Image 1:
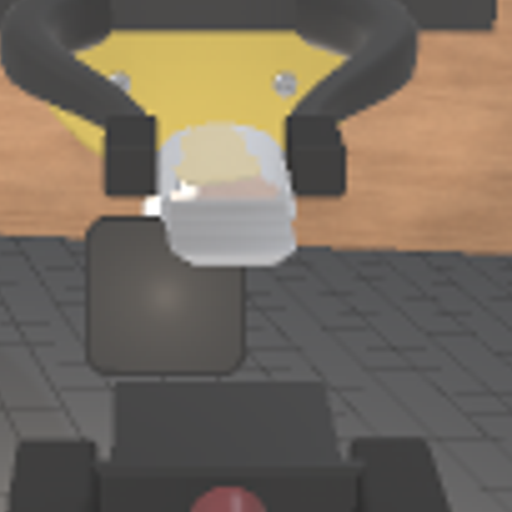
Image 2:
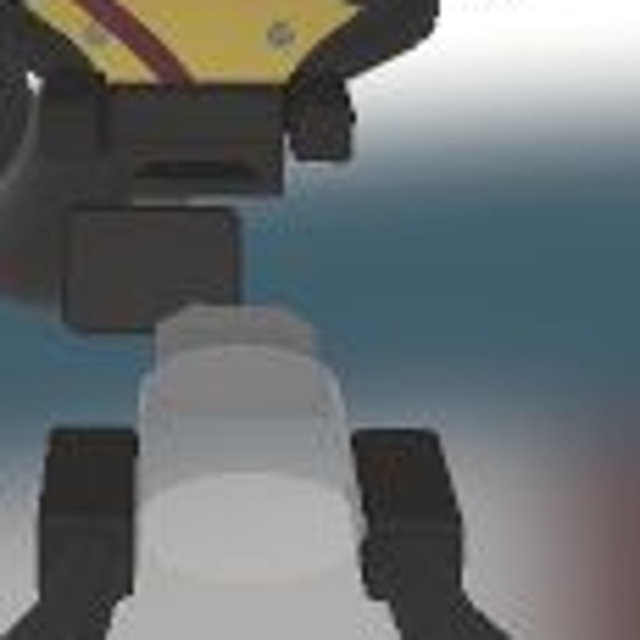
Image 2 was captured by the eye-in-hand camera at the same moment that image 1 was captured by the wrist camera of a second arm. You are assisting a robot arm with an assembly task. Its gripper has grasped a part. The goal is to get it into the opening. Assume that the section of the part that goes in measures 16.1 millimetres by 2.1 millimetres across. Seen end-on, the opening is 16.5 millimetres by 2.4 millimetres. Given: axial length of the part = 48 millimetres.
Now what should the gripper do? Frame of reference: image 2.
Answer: Shift the part 3.3 mm left and 1.3 mm towards the camera. Then guide it straight in.
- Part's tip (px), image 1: (233, 260)
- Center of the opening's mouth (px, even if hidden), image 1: (219, 413)
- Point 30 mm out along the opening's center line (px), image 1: (210, 311)
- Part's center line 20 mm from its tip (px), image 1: (227, 211)
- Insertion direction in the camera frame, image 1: [0.00, 0.40, -0.92]
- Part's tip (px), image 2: (234, 313)
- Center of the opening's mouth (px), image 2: (197, 170)
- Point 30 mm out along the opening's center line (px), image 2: (200, 252)
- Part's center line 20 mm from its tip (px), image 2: (240, 391)
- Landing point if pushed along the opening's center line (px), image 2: (224, 179)
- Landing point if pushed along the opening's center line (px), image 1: (251, 404)
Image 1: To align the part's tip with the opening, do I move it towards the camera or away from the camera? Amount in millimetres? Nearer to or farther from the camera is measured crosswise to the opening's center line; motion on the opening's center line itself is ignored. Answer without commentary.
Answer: 0.7 mm away
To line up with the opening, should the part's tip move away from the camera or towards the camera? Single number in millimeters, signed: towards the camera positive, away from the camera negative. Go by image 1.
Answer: -0.7
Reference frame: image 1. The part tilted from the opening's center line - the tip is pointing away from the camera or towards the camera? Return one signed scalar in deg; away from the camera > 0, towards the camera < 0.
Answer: 0
